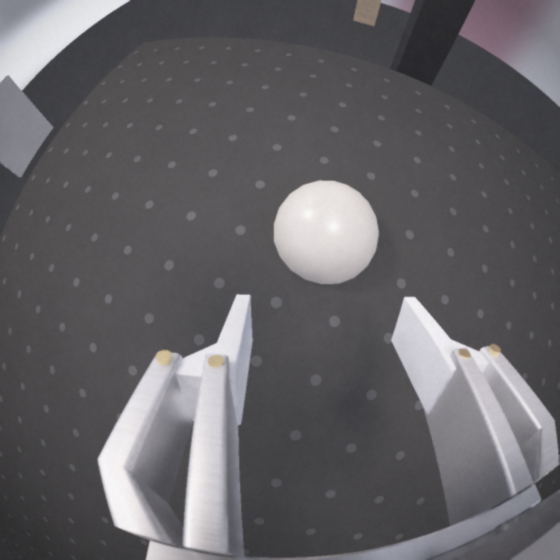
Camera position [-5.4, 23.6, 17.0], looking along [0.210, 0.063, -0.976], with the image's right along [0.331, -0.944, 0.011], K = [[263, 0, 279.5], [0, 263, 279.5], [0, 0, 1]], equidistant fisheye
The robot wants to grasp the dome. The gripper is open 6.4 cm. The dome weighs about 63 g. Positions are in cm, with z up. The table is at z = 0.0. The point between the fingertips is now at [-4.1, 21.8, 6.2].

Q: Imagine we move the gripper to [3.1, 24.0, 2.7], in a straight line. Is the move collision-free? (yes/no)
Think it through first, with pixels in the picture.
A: Path of the gripper's tip: [328, 321] to [316, 202]
Height above the table: 6.2 cm to 2.7 cm
After 6.7 cm, a finger hits the dome at [368, 239].
Answer: no
